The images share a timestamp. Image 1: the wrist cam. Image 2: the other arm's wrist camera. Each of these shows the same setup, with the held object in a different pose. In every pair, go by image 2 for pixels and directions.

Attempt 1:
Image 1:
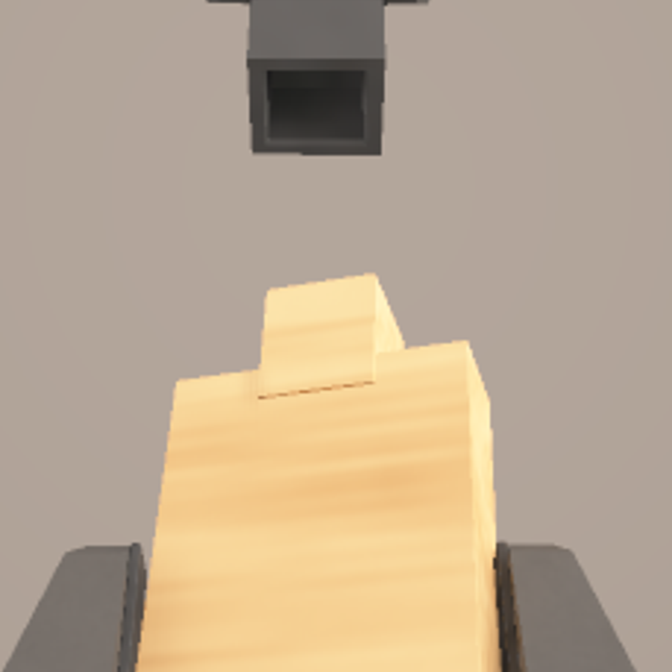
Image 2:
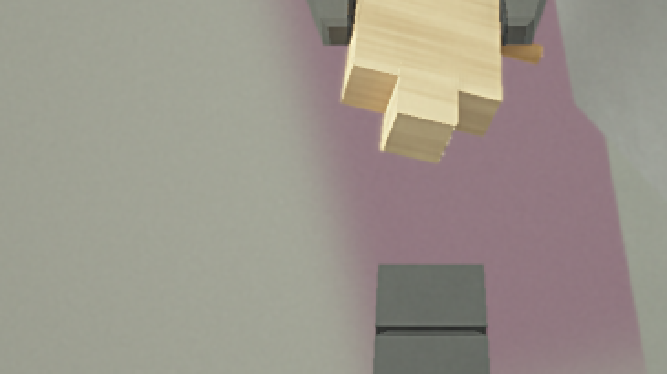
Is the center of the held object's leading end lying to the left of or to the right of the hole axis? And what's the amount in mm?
2.1 mm left
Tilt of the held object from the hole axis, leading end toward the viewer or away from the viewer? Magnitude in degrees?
1° away
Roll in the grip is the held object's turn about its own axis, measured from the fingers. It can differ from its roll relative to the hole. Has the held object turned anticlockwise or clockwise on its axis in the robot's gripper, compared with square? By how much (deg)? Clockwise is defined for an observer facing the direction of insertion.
17° anticlockwise
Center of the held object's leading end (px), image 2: (418,138)
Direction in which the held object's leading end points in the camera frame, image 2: [-0.04, 0.71, -0.70]

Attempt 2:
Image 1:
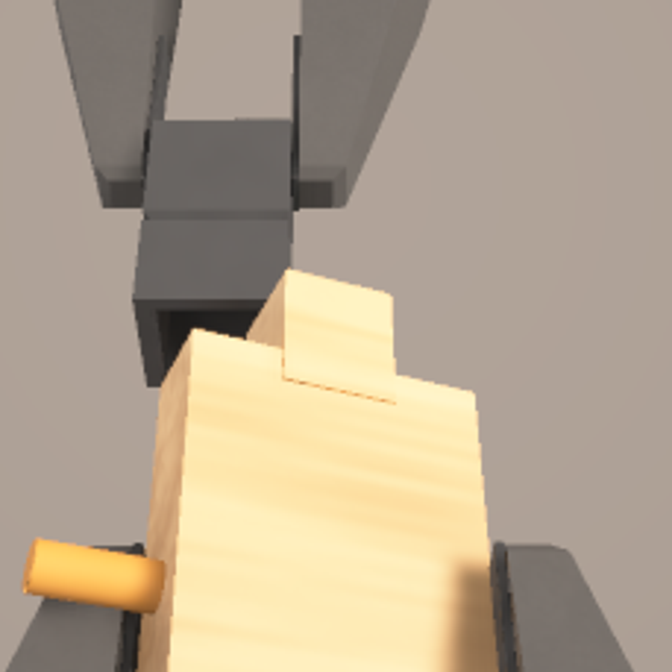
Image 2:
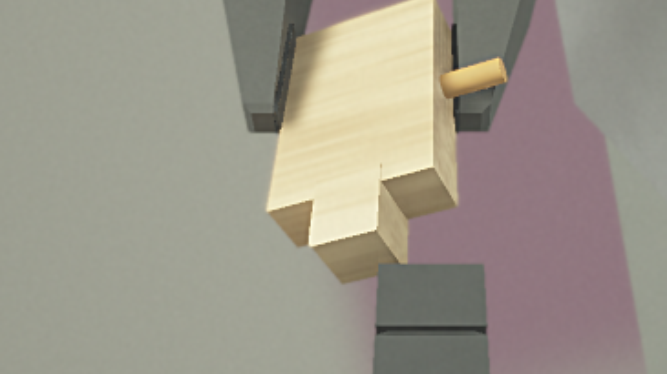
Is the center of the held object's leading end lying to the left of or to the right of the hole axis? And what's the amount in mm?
10.0 mm left
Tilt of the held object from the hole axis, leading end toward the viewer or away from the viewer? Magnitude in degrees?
0°
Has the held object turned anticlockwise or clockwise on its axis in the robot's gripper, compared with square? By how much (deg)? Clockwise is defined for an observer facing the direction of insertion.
22° clockwise
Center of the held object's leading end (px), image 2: (358,258)
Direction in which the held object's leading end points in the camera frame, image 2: [0.00, 0.71, -0.71]

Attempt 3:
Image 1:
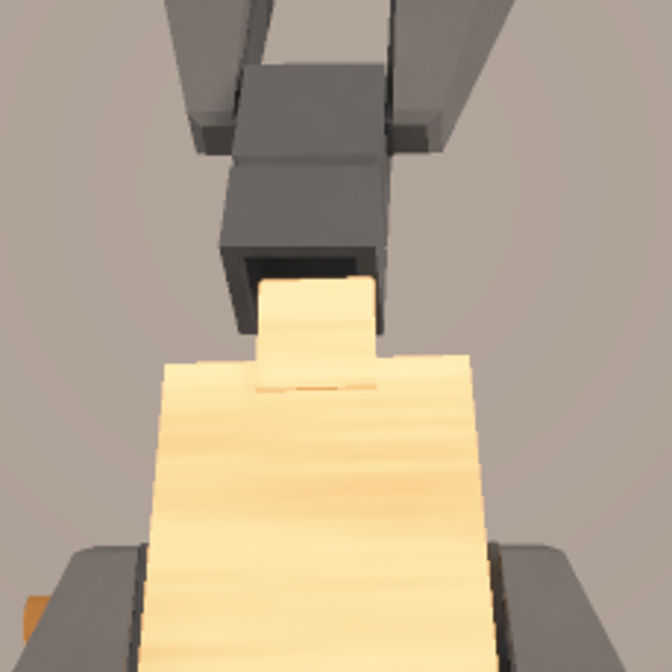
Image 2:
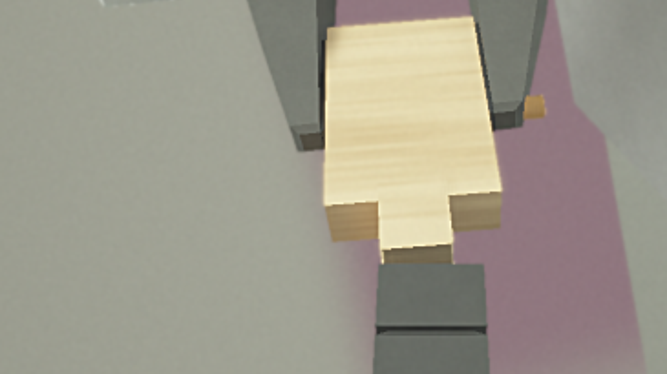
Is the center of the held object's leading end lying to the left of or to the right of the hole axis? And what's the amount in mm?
1.8 mm left
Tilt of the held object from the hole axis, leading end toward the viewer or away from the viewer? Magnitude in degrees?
2° away
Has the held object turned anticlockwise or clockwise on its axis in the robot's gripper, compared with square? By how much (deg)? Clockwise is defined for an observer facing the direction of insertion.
3° anticlockwise
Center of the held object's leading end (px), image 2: (418,265)
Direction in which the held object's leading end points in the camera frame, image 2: [0.07, 0.73, -0.68]
